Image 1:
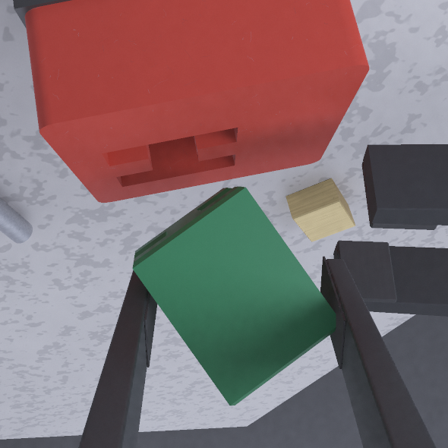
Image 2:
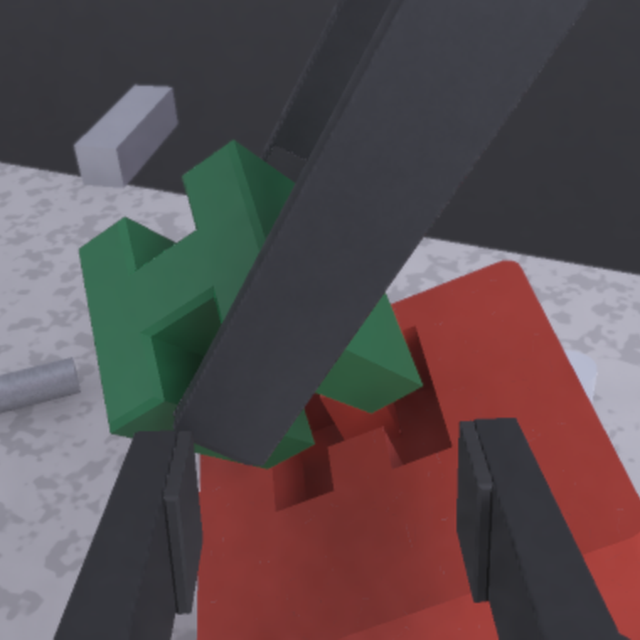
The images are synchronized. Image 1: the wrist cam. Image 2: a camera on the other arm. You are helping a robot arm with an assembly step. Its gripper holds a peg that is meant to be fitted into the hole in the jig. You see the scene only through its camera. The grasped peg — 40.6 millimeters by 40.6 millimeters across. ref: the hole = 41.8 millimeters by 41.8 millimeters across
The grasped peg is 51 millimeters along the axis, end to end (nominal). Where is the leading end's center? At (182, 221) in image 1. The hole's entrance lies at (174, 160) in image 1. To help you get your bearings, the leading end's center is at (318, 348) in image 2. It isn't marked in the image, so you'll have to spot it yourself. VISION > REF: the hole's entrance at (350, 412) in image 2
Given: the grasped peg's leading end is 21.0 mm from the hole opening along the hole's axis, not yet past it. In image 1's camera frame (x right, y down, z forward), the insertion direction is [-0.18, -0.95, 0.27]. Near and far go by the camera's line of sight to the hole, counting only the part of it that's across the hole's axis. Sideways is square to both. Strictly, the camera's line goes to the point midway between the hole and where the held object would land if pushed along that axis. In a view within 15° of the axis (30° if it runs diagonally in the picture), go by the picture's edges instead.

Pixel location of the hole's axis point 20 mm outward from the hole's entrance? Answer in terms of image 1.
(185, 218)
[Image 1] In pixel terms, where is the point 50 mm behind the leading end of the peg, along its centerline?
(272, 347)
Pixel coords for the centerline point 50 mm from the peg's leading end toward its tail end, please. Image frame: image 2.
(172, 282)
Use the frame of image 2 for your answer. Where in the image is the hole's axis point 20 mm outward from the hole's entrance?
(318, 354)
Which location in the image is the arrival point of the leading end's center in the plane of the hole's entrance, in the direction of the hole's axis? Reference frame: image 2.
(352, 408)
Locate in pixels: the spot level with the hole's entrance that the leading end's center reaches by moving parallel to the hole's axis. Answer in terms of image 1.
(171, 160)
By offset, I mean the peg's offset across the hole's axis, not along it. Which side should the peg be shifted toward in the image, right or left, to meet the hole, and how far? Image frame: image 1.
Right, 1 mm
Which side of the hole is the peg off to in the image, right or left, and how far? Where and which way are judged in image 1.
Left, 1 mm
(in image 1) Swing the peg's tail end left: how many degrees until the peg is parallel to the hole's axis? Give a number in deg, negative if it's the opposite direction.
+24.8
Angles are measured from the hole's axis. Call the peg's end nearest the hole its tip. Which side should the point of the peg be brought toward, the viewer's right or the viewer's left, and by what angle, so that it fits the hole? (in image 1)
The viewer's right, 24.8°
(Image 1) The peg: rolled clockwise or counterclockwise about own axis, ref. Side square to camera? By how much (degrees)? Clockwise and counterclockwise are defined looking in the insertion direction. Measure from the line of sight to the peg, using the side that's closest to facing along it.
clockwise, 1.5 deg
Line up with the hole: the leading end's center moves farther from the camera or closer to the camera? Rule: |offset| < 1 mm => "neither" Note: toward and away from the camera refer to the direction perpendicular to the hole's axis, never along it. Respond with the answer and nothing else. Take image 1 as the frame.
neither
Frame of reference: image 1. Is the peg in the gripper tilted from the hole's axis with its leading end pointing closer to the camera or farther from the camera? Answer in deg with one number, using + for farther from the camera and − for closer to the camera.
-15.7
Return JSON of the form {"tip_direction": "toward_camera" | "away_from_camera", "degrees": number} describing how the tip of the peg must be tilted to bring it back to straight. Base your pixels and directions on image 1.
{"tip_direction": "away_from_camera", "degrees": 15.7}
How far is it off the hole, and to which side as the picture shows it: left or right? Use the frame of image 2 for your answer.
1 mm to the right
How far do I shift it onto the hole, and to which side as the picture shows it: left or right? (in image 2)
1 mm to the left
